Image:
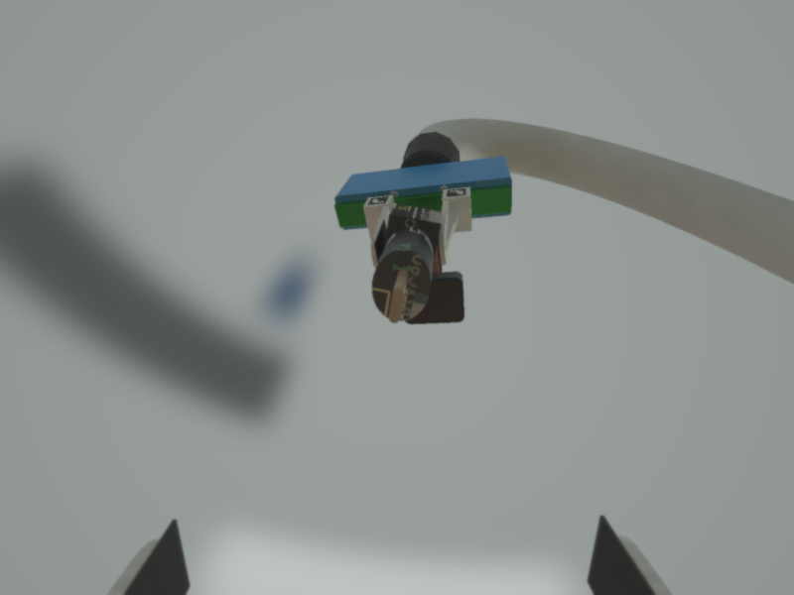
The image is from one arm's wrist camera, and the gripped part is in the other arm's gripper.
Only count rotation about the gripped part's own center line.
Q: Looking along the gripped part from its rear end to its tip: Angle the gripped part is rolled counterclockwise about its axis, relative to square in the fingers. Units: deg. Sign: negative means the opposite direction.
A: 17

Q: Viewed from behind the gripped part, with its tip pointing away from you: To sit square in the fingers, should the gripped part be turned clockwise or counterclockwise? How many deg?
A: Clockwise, 17°
